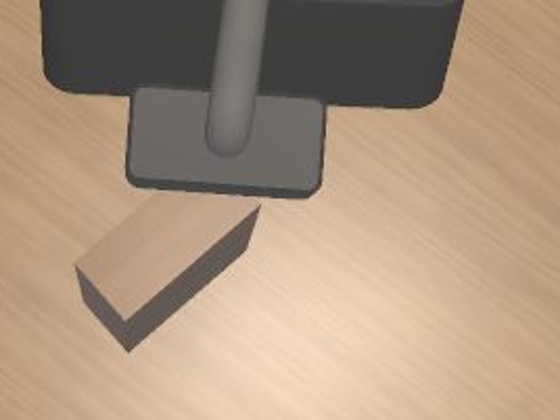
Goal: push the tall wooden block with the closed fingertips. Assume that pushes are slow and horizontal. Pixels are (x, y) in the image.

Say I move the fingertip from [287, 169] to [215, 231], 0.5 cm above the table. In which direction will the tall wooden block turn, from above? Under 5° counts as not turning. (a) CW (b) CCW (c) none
c
